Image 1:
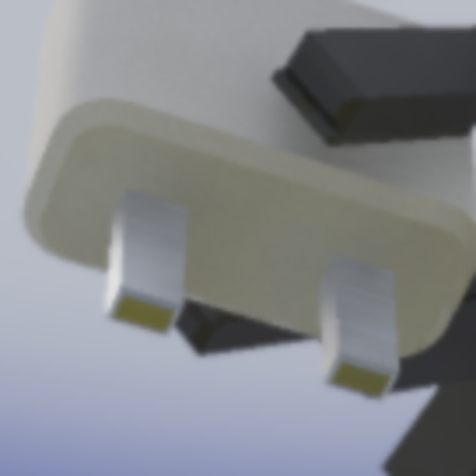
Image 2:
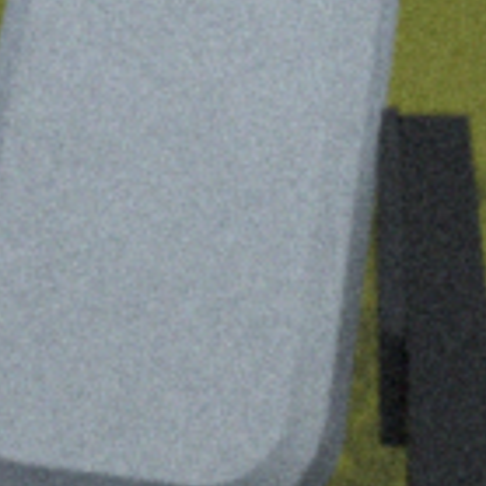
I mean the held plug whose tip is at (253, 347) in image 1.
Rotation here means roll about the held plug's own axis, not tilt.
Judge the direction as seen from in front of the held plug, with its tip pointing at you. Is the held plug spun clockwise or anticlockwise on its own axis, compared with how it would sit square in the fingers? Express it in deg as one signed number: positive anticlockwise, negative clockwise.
+7.3
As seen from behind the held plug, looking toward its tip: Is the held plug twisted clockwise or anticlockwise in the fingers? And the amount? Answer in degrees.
Clockwise, 7.3 degrees
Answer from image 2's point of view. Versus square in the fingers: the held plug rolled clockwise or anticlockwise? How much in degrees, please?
Clockwise, 7.3 degrees
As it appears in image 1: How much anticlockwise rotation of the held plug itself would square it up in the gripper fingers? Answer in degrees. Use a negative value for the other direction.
-7.3
